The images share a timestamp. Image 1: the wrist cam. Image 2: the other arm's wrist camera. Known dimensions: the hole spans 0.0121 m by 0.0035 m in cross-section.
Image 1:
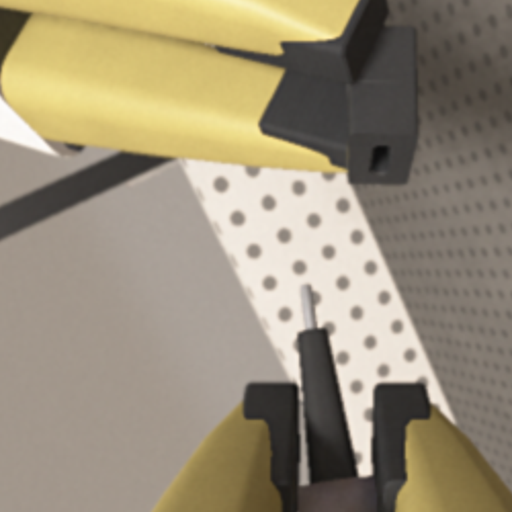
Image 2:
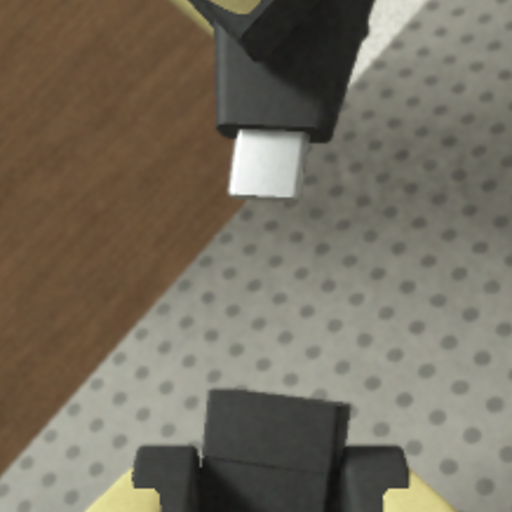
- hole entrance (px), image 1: (380, 161)
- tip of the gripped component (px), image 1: (305, 292)
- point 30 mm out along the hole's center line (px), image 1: (382, 299)
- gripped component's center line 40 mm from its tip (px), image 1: (335, 495)
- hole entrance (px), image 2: (281, 396)
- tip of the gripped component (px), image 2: (264, 198)
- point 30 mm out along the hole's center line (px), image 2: (302, 214)
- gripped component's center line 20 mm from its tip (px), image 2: (283, 66)
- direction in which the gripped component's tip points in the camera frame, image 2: [-0.14, 0.99, -0.04]
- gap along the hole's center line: 29 mm
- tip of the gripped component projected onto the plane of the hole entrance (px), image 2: (242, 396)
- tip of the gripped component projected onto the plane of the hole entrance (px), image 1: (307, 153)
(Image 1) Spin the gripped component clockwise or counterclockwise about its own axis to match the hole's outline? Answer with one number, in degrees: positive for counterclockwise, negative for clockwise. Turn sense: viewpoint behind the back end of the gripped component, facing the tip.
0.0
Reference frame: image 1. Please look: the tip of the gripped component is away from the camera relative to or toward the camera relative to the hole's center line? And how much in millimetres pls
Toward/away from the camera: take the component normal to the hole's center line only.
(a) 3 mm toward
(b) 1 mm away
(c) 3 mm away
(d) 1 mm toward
a
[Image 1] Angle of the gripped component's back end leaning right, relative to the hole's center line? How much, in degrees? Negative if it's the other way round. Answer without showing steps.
+8.3
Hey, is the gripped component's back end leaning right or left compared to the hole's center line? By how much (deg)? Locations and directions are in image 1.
right, 8.3 degrees
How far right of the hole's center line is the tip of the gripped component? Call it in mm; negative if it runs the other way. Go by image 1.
-15
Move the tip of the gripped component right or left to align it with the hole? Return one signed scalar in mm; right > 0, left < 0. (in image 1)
+15
